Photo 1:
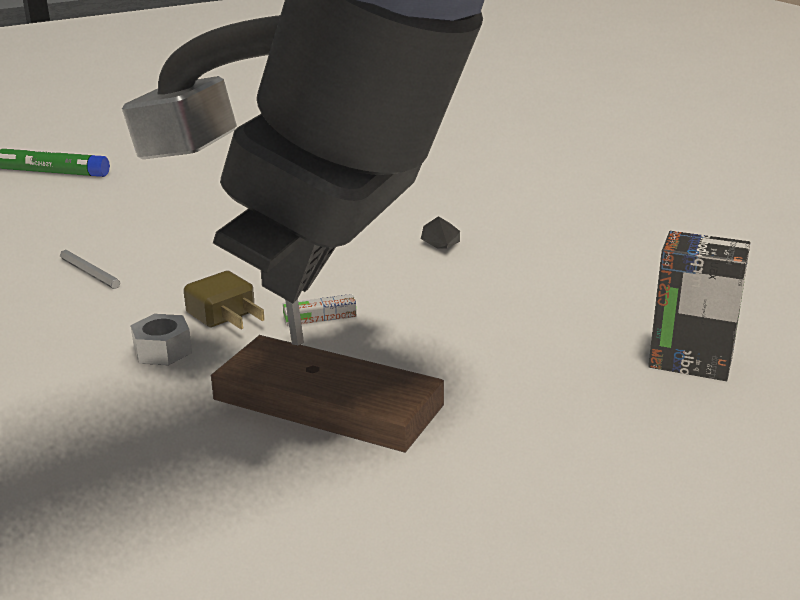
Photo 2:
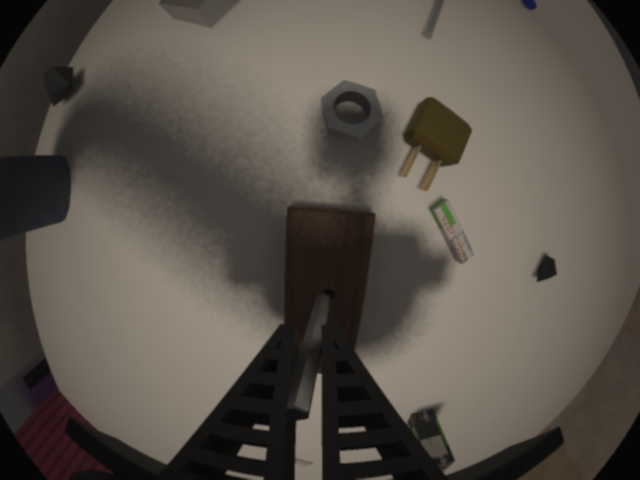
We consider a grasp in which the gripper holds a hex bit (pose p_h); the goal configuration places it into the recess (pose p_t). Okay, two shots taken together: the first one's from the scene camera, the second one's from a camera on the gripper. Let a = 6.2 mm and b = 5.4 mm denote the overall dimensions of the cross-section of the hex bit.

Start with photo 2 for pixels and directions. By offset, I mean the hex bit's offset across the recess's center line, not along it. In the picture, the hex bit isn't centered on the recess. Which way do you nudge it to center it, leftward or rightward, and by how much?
Rightward, 2 mm
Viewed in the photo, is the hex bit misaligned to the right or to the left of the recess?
Left
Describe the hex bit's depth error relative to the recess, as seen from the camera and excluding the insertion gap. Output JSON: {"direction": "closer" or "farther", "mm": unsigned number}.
{"direction": "closer", "mm": 5}
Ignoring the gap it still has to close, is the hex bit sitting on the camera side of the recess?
Yes
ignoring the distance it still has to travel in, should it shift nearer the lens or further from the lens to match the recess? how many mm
further from the lens, 5 mm
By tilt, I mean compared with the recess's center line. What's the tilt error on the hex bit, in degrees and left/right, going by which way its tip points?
6° right
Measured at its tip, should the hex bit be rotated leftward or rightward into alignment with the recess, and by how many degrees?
Leftward, 6°
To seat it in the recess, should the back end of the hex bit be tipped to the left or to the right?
right
